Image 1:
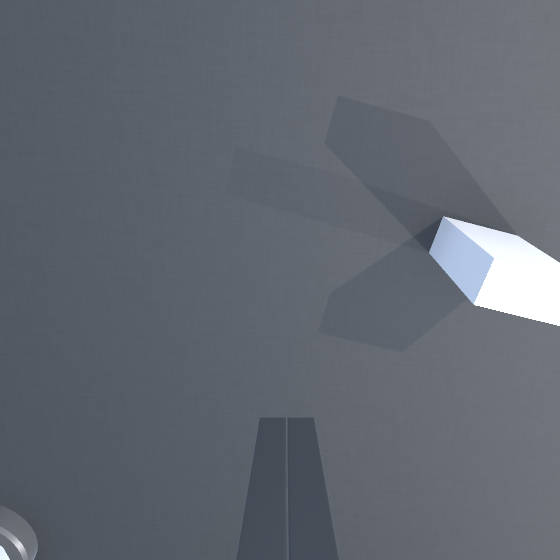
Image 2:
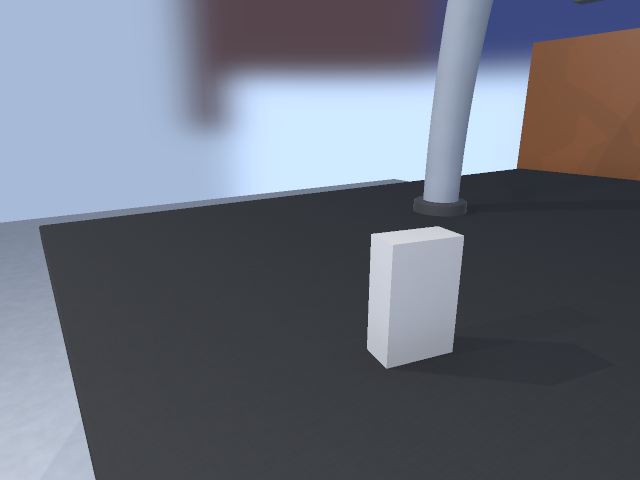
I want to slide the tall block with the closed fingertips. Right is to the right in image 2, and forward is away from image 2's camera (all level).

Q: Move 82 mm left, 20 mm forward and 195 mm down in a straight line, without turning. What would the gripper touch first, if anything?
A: Nothing
